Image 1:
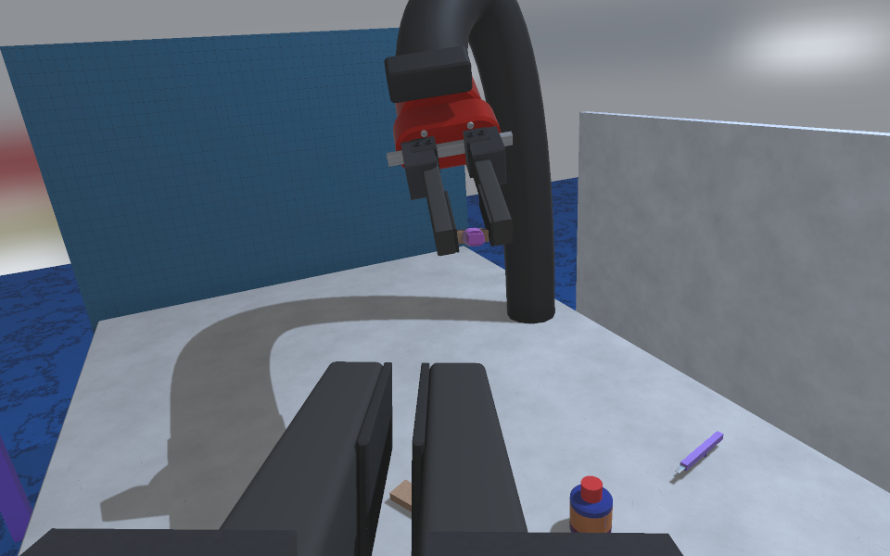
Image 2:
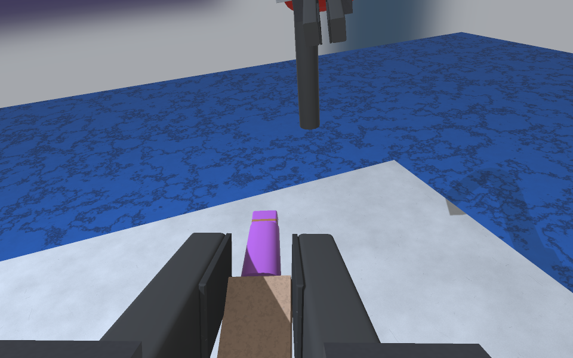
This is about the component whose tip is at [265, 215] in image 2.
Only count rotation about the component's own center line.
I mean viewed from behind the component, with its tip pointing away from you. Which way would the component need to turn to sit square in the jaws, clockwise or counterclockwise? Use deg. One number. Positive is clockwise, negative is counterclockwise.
6
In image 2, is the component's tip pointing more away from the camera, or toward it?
Away
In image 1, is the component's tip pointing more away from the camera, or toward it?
Toward
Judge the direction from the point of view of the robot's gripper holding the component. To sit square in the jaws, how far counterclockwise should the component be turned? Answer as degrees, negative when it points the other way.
-6
